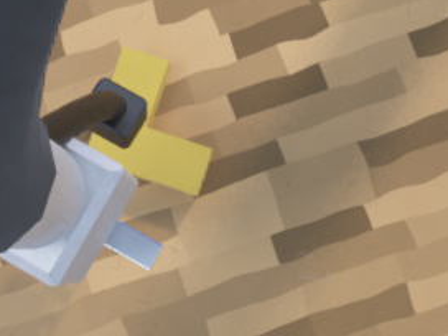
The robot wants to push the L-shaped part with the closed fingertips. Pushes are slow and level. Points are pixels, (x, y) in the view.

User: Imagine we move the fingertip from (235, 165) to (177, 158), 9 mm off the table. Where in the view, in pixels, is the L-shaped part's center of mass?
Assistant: (144, 130)

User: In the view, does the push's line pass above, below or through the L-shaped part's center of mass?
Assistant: Below it

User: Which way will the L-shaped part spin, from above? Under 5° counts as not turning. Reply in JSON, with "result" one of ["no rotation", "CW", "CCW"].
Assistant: {"result": "CW"}
